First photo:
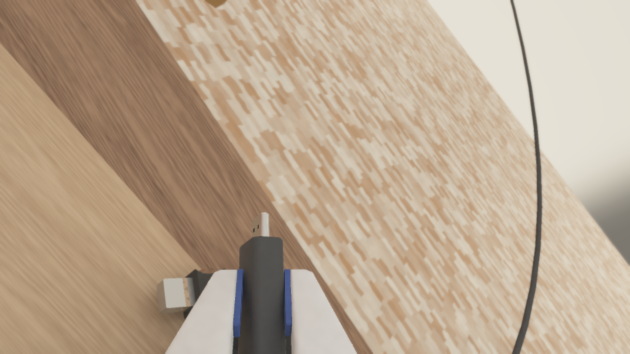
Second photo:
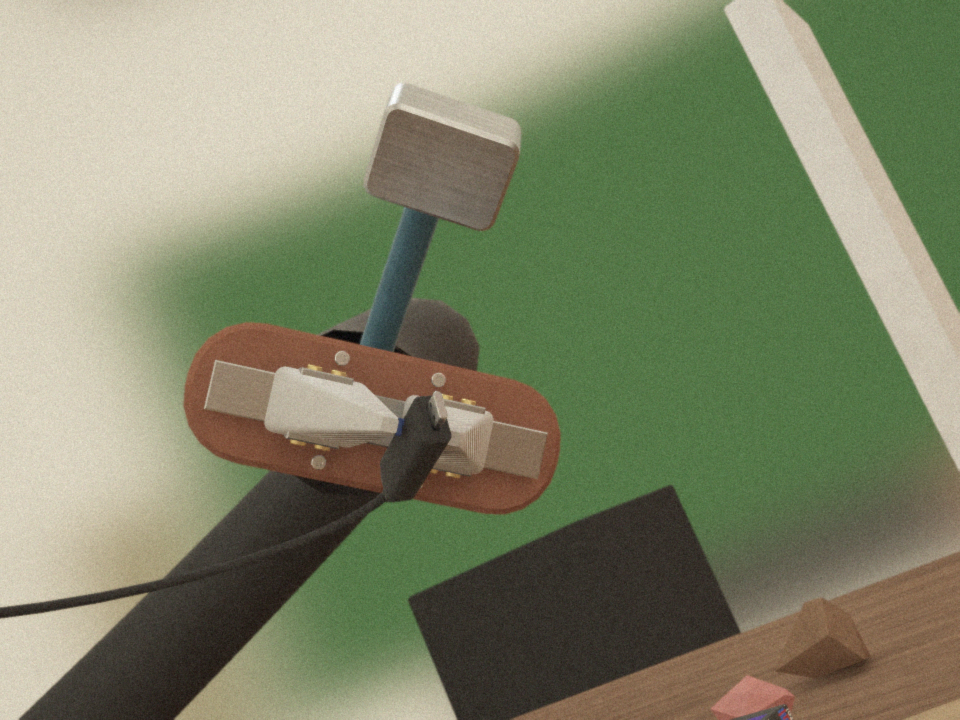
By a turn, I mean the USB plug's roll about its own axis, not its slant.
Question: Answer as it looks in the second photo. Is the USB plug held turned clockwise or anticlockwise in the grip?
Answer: Anticlockwise

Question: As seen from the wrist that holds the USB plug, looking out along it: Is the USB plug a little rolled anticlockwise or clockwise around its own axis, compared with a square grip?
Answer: Clockwise

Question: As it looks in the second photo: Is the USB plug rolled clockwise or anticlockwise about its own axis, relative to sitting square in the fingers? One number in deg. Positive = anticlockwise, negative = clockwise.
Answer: 19

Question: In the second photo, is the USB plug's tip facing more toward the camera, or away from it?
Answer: Toward
